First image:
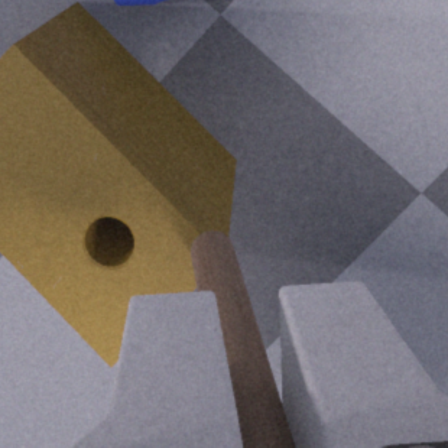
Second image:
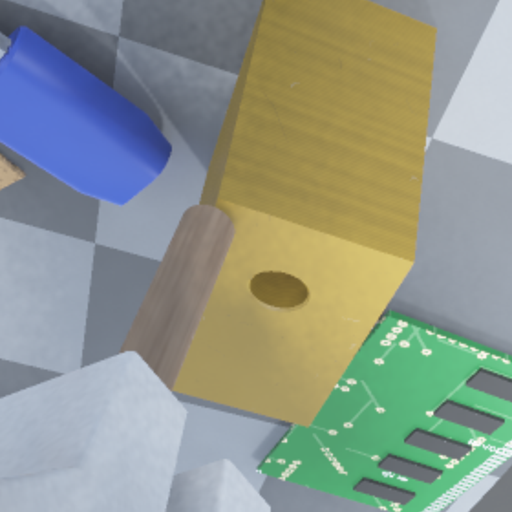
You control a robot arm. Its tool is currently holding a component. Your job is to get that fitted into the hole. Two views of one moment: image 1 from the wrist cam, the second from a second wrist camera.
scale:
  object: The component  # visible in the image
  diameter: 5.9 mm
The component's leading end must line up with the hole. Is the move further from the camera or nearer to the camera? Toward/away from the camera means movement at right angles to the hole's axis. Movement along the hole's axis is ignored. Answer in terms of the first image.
further
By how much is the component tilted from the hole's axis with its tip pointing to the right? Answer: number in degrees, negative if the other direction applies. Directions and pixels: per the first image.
-9
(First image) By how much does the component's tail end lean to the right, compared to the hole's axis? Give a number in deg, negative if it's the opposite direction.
9
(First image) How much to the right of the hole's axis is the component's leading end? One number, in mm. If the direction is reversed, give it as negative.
13.9
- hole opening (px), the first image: [109, 242]
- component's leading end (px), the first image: [212, 252]
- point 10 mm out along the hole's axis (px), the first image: [95, 275]
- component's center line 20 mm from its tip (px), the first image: [231, 329]
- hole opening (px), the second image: [278, 291]
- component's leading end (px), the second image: [208, 226]
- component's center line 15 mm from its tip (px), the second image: [167, 319]
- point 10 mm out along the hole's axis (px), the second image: [265, 358]
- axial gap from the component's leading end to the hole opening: 2.0 mm
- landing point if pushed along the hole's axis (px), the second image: [211, 212]
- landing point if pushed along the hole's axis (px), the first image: [213, 245]
